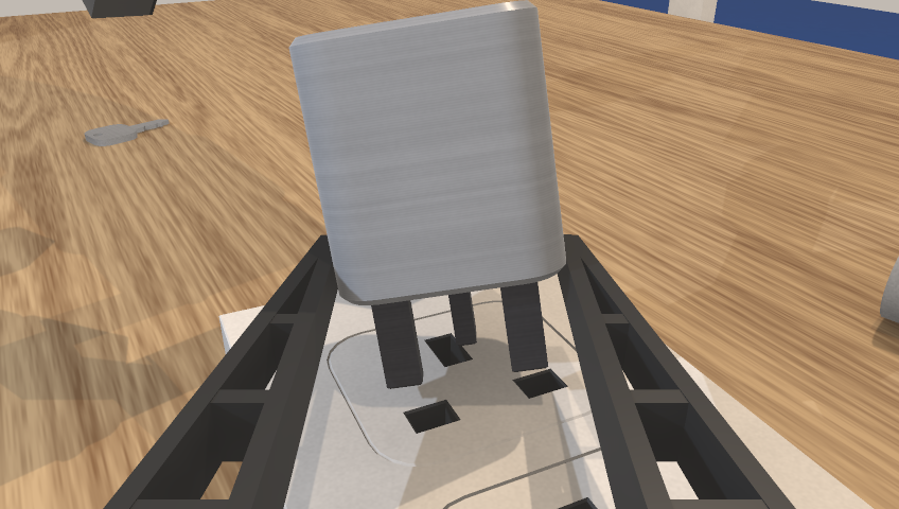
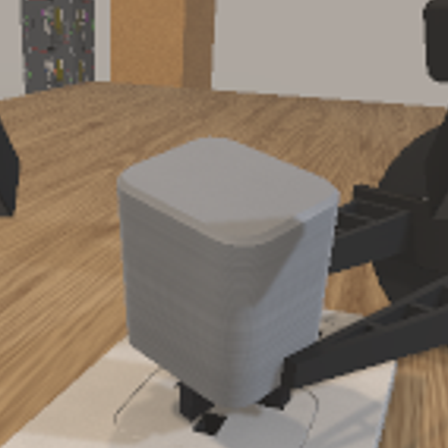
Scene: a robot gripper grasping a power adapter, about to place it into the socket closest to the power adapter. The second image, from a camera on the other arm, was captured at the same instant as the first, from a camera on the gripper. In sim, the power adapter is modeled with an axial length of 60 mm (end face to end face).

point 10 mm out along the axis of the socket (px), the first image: (465, 326)
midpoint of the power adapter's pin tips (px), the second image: (218, 396)
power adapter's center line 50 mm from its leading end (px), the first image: (424, 84)
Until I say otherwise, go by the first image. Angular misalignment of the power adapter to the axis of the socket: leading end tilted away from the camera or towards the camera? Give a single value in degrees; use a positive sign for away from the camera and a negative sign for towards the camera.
-12
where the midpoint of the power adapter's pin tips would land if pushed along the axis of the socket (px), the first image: (466, 369)
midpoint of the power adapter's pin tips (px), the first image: (467, 353)
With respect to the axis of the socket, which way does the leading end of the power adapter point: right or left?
right
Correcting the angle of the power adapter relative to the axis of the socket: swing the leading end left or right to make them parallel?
left
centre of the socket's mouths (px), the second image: (219, 409)
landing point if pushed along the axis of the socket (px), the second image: (217, 409)
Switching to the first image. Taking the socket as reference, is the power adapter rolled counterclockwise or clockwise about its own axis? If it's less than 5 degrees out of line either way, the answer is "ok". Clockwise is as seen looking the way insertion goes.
clockwise
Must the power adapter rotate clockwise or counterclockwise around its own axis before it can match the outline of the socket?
counterclockwise
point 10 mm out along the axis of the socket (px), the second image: (222, 375)
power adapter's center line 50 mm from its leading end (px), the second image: (225, 226)
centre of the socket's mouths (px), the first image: (464, 370)
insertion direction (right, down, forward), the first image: [0.00, 0.89, 0.46]
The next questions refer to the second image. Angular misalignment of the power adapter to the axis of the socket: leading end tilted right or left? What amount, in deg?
right, 1 degree
